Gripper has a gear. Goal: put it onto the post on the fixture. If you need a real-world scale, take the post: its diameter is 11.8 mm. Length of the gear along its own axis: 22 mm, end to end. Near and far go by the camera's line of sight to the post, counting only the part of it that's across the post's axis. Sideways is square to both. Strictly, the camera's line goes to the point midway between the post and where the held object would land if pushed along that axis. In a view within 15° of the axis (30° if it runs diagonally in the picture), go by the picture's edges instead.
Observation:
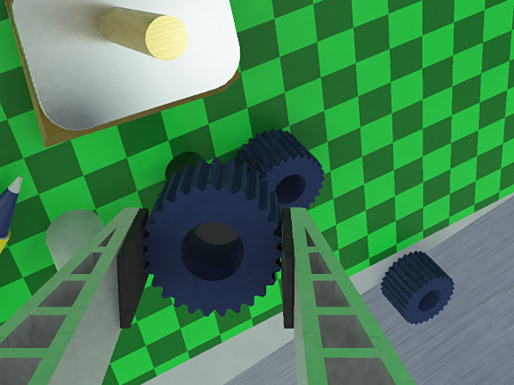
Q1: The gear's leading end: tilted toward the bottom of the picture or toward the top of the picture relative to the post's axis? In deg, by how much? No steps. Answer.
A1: 15° up
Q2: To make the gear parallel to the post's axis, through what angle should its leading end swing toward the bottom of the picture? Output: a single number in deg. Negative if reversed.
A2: 15
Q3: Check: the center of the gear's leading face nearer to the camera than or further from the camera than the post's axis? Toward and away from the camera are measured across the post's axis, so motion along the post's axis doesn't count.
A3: further
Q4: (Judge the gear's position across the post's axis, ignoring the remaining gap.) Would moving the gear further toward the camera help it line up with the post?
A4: Yes
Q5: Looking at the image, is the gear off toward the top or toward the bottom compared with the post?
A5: It's off toward the bottom of the image.
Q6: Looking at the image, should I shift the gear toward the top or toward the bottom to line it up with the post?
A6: Shift it toward the top of the image.
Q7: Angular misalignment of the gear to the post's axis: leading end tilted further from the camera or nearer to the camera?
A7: further
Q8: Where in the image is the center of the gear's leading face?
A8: (218, 218)
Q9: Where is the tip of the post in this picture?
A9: (167, 38)
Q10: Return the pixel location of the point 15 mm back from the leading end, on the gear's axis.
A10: (214, 240)
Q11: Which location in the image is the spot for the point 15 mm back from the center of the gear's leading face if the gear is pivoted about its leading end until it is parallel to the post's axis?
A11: (240, 236)
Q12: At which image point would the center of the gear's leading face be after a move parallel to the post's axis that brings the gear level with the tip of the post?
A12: (200, 204)
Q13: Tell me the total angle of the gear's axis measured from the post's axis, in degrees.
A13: 25
